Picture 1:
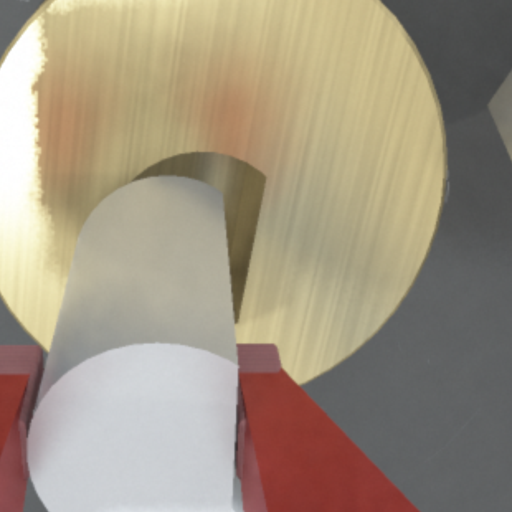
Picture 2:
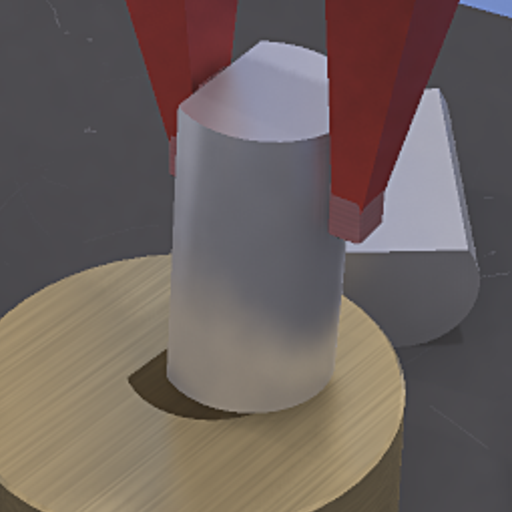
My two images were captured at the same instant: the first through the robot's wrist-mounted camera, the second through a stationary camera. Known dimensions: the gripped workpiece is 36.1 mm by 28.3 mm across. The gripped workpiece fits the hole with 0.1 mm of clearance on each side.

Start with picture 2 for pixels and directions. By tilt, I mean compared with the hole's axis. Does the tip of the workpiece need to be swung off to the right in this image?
Yes.

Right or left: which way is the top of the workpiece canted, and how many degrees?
Right, 3 degrees

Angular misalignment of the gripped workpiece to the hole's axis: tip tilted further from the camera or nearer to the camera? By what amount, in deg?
1° nearer
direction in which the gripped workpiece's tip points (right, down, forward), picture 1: [0.06, -0.54, 0.84]
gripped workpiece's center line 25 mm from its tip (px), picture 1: x=164, y=325
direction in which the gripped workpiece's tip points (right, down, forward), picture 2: [-0.15, 0.81, 0.57]
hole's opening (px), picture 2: x=213, y=362
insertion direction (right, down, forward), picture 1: [0.04, -0.50, 0.86]
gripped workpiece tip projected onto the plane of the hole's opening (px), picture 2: x=248, y=362
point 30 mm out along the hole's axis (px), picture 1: x=205, y=307
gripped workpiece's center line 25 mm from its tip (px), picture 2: x=254, y=261
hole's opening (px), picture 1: x=198, y=246
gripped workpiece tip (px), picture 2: x=248, y=357

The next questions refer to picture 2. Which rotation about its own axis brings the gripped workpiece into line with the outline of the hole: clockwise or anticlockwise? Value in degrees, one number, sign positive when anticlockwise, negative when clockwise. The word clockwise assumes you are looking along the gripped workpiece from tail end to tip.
-8
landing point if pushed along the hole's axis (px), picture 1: x=166, y=264
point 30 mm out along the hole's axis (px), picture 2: x=213, y=248
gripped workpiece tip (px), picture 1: x=166, y=267
